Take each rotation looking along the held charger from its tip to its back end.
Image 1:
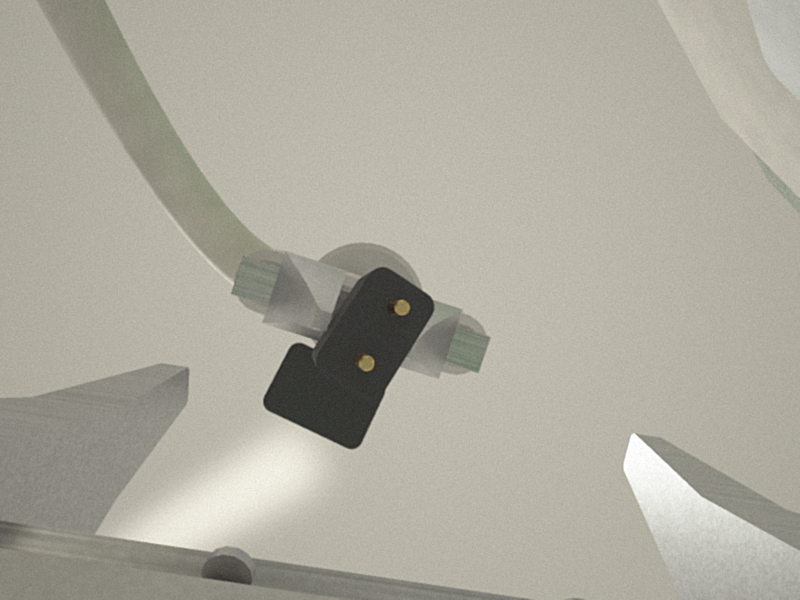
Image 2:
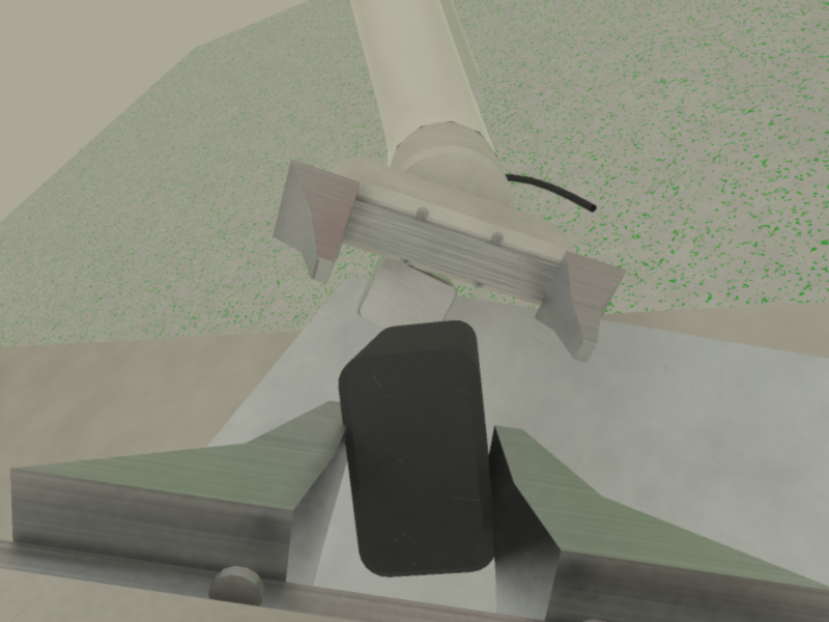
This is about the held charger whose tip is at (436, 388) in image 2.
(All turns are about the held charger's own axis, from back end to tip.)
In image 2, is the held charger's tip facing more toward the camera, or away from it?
Away

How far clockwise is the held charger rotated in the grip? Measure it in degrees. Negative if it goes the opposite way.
15
